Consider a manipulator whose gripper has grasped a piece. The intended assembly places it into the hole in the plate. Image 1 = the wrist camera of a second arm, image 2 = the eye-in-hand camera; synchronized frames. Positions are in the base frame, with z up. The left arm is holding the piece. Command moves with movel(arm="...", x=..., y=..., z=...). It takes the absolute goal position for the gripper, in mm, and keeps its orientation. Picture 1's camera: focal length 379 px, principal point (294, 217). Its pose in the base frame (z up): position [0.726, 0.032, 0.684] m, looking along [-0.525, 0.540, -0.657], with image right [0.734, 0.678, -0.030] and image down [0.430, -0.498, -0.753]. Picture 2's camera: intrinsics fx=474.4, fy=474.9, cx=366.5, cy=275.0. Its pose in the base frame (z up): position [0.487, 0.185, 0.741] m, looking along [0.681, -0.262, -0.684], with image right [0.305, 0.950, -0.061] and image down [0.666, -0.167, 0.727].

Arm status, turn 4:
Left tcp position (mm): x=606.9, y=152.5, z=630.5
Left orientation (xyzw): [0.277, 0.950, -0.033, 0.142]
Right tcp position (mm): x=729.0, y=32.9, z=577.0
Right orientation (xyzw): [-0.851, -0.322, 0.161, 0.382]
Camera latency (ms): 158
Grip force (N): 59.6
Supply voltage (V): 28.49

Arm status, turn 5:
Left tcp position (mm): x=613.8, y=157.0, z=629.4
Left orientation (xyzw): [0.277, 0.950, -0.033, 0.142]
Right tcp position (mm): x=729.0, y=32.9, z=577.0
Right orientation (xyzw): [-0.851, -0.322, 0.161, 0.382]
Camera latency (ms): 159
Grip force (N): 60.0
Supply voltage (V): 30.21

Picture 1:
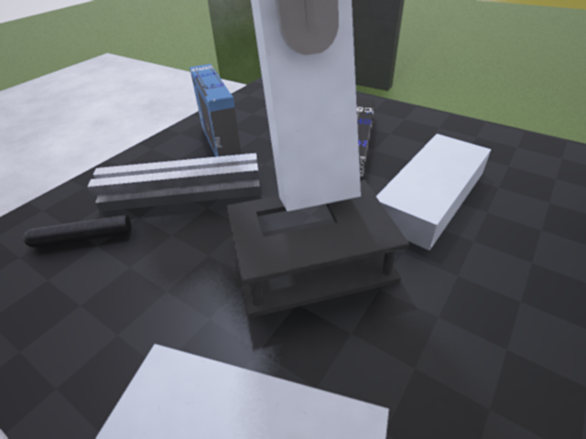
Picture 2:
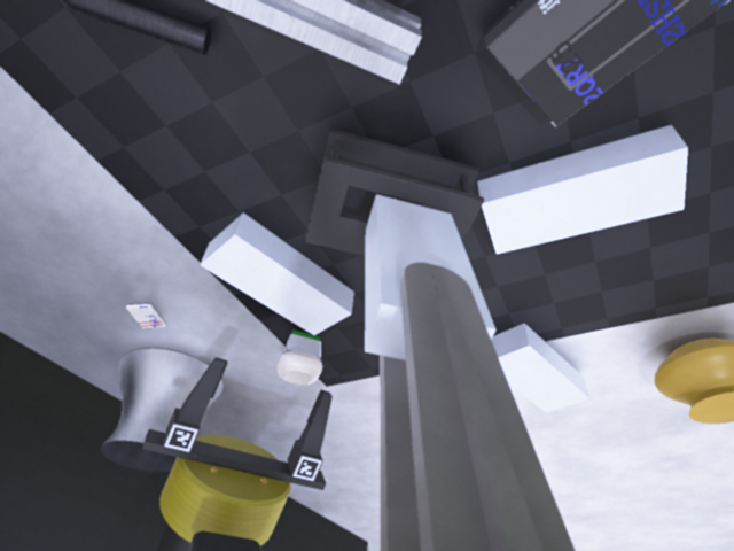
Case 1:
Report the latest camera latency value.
159 ms
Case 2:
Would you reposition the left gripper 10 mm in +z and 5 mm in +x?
movel(arm="left", x=618.8, y=157.0, z=639.4)
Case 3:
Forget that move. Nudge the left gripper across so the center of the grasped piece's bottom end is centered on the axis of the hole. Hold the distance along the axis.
movel(arm="left", x=609.3, y=144.5, z=629.4)
